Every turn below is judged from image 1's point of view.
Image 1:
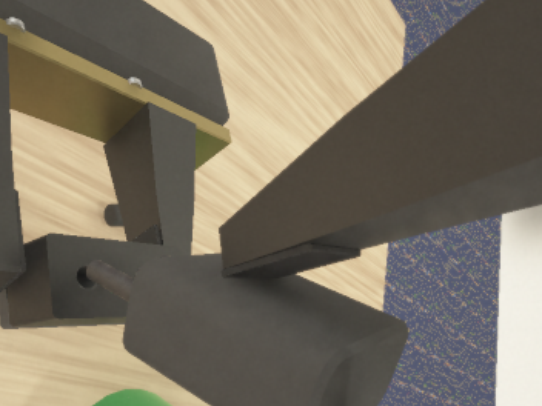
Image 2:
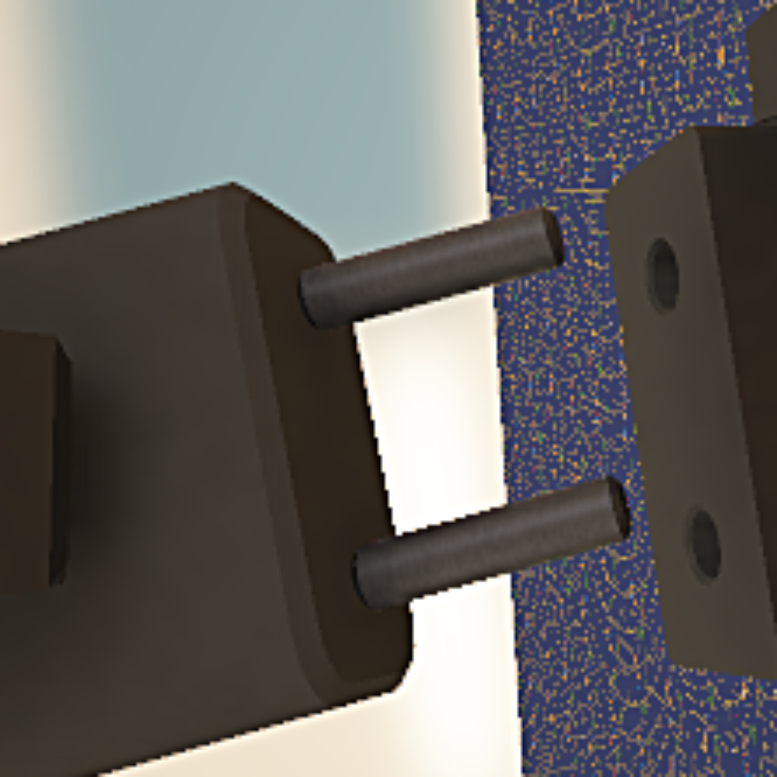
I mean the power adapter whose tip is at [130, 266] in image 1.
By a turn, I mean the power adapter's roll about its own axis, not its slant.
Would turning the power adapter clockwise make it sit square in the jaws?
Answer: Yes
